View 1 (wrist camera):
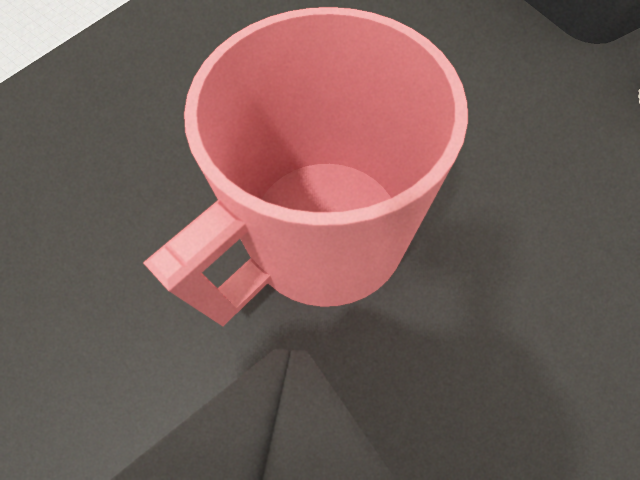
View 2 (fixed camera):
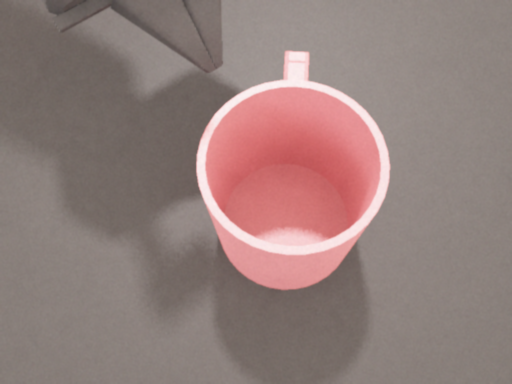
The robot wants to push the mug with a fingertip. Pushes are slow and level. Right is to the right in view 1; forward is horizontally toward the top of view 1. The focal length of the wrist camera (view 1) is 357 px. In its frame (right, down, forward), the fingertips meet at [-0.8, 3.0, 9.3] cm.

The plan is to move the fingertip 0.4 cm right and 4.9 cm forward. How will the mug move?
It slides along with almost no turn.
